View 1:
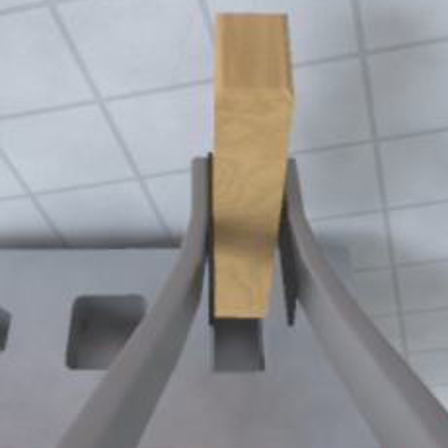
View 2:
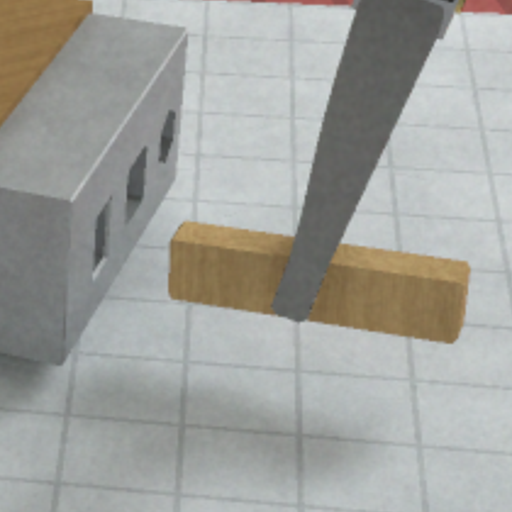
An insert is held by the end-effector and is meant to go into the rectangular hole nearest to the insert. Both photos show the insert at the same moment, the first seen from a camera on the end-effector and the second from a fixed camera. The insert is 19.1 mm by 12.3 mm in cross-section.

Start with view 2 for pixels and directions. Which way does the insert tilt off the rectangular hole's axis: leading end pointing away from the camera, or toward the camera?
away

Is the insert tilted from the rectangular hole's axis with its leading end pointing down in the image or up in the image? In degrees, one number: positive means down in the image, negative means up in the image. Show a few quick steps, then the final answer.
Leading end at (173,259)
50 mm back along its center line: (352,286)
If it were straight, that would be at (351,294)
The difference has a component of 7.8 px up in the image
At about 3.65 px/mm, that's 7.8 / 3.65 = 2.1 mm
Its rear end leans asin(2.1 / 50) = 2° that way, so its leading end points down in the image
So: 2

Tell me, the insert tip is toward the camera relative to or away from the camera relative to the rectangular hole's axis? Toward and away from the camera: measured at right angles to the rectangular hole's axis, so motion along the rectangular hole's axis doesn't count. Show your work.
View 2: leading end at (173,259), rectangular hole at (102,238)
View 1: leading end at (239,280), rectangular hole at (238,330)
Let g be the gap along the axis, d the offset away from view 2's camera, and s the offset downward in view 2
s ≈ 1.7 mm
In view 2 it looks 20.9 mm out along the axis: 0.97 g + 0.23 d = 20.9
In view 1 it looks -0.4 mm across the axis (right is positive): -0.89 d + 0.45 s = -0.4
Solving: g = 21.2 mm, d = 1.3 mm
So: away
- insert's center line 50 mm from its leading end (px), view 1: (246,157)
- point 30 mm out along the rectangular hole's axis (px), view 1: (241,268)
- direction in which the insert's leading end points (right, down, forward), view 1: [0.01, 0.70, 0.71]
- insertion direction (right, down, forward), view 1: [0.01, 0.74, 0.67]
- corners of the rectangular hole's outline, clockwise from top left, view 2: (110,199), (106,257), (93,278), (97,219)
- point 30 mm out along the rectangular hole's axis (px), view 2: (204,259)
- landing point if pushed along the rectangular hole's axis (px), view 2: (101,245)
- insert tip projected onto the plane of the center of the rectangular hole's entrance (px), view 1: (237,322)
